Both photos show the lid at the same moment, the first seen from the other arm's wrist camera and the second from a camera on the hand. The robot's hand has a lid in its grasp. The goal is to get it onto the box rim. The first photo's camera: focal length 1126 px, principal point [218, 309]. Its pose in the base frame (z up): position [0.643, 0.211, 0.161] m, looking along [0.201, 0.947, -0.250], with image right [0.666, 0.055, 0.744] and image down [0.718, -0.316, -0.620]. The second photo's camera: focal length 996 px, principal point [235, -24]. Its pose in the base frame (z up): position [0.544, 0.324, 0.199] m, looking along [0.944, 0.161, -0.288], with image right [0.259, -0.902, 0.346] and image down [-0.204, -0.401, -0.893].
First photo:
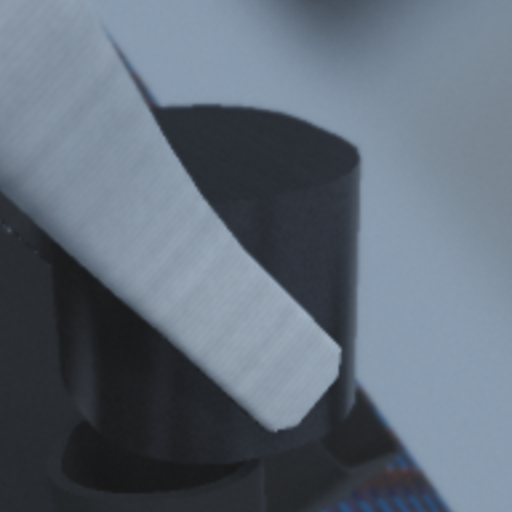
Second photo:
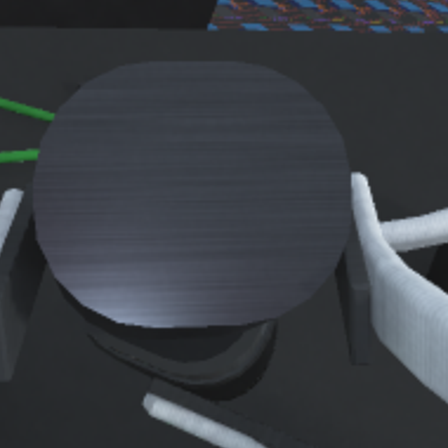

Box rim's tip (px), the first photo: [156, 443]
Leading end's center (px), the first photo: [204, 380]
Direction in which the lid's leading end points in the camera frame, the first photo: [0.03, 0.91, 0.41]
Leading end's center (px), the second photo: [179, 224]
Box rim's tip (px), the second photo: [167, 273]
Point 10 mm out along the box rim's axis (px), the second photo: [161, 263]
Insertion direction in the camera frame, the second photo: [0.03, 0.42, 0.91]
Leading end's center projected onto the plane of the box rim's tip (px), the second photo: [183, 233]
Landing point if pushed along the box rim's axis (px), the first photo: [207, 439]

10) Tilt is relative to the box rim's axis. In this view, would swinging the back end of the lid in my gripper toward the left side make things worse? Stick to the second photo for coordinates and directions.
No

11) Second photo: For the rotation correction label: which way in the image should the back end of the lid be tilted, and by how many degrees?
Left, 8°

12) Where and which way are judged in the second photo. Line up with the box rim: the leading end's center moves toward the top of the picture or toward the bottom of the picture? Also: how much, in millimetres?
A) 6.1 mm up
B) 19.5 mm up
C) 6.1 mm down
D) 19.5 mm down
C

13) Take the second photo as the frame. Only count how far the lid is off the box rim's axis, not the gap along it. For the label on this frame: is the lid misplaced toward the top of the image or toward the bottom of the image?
Top

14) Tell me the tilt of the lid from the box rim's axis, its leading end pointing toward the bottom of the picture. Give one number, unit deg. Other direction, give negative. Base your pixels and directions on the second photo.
-2

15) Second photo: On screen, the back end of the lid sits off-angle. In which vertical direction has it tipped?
Down

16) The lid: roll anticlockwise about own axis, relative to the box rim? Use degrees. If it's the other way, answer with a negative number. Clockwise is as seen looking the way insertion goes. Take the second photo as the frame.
24

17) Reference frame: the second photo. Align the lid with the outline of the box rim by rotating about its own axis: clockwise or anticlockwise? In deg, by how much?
Clockwise, 24°
